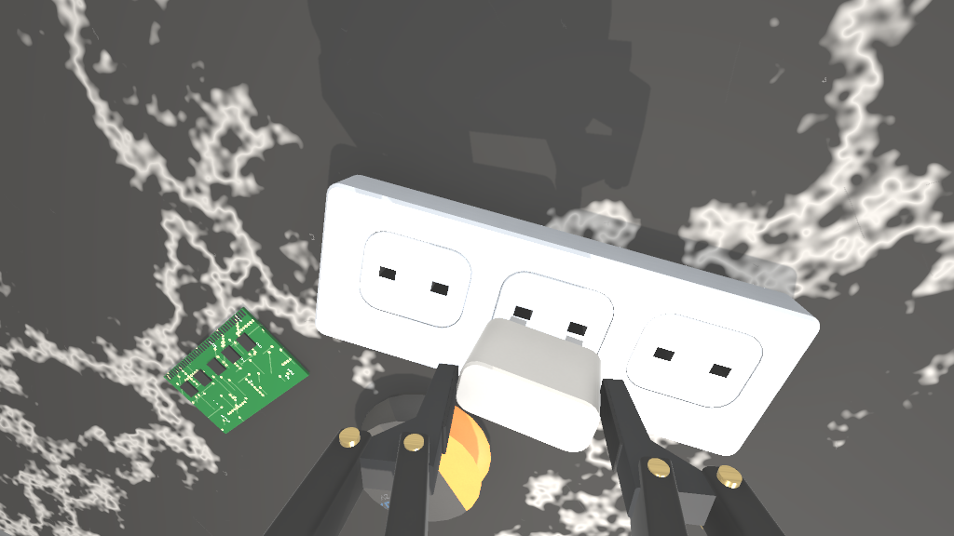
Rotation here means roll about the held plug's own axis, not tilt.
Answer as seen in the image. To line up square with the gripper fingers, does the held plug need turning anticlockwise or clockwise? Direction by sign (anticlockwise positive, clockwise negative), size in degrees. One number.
11

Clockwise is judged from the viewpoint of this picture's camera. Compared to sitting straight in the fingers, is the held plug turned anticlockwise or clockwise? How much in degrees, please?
11° clockwise

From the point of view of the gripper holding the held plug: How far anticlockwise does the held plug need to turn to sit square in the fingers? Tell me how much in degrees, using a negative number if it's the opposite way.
11

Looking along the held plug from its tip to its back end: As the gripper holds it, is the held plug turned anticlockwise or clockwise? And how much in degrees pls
11° anticlockwise
